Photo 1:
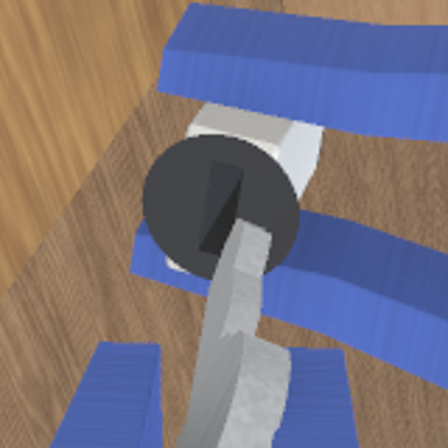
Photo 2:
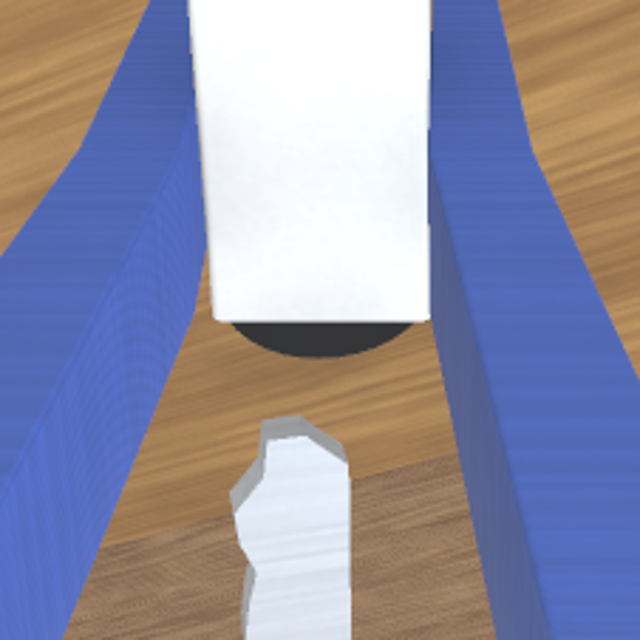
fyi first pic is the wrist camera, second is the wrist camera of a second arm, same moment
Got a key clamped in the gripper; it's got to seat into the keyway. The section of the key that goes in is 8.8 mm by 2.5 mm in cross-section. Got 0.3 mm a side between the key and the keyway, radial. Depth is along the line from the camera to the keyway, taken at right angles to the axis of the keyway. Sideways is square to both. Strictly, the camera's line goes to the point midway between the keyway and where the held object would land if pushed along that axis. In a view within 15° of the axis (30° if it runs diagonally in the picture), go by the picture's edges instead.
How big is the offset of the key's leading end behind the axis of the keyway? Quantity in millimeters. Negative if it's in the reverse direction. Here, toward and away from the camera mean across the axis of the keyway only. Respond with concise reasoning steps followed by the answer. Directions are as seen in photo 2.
Photo 2: tip at (283, 427), keyway at (325, 282)
Photo 1: tip at (244, 235), keyway at (220, 209)
Let g be the gap along the axis, d the offset away from photo 2's camera, and s the offset to the right in photo 2
s ≈ -3.4 mm
In photo 2 it looks 9.7 mm out along the axis: 0.75 g - 0.66 d - 0.01 s = 9.7
In photo 1 it looks 2.9 mm across the axis (right is positive): -0.97 d + 0.22 s = 2.9
Solving: g = 9.6 mm, d = -3.8 mm
So: -3.8
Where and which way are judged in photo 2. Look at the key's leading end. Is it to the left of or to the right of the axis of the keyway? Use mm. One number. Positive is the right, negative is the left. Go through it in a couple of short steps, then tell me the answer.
Tip at (283, 427), keyway at (325, 282)
Gap along the axis ≈ 9.6 mm
Pushed straight in, it lands at (277, 324)
Its miss has a component of 50.3 px to the left
Scale that way ≈ 14.68 px/mm
Offset = 50.3 / 14.68 = 3.4 mm
So: -3.4
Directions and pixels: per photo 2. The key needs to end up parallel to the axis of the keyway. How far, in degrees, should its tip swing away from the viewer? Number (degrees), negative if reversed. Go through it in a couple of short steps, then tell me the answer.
Tip at (283, 427)
10 mm back along its center line: (286, 546)
If it were straight, that would be at (289, 529)
The difference has a component of 18.6 px toward the viewer
At about 10.97 px/mm, that's 18.6 / 10.97 = 1.7 mm
Its rear end leans asin(1.7 / 10) = 10° that way, so its tip points away from the viewer
So: -10
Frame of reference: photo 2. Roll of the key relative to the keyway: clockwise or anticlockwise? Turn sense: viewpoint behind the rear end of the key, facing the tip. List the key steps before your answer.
Across its tip, its midline runs from (264, 430) to (301, 425)
Matched to the keyway, that would run from (264, 427) to (302, 427)
So it's rolled about 14° clockwise
So: clockwise
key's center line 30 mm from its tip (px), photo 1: (217, 423)
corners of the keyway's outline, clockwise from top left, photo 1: (212, 159), (244, 167), (228, 258), (197, 250)
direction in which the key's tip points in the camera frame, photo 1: [0.02, -0.41, 0.91]
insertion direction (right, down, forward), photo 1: [0.19, -0.39, 0.90]
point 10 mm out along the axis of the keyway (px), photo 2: (330, 389)
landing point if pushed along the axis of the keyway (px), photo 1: (269, 190)
